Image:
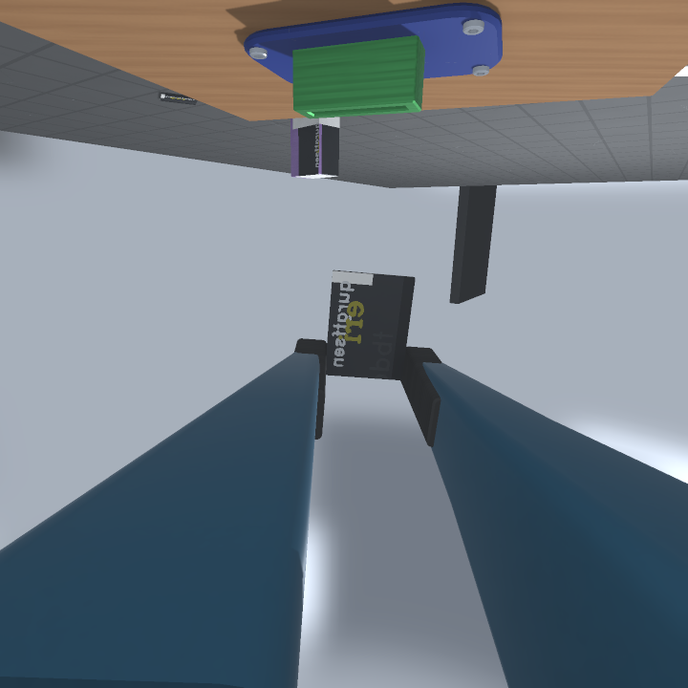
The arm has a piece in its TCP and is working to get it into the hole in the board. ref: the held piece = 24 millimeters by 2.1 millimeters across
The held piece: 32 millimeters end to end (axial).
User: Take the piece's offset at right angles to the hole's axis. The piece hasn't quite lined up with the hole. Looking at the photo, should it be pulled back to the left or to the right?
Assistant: It should be pulled back to the left.
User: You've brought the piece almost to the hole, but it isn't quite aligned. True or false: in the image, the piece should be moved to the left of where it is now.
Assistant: True
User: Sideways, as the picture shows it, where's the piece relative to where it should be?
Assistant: Too far right
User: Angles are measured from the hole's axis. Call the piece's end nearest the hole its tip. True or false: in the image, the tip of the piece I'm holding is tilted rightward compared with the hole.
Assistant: True
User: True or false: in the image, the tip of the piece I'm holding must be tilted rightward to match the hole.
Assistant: False
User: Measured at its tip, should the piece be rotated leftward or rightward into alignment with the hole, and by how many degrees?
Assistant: Leftward, 4°
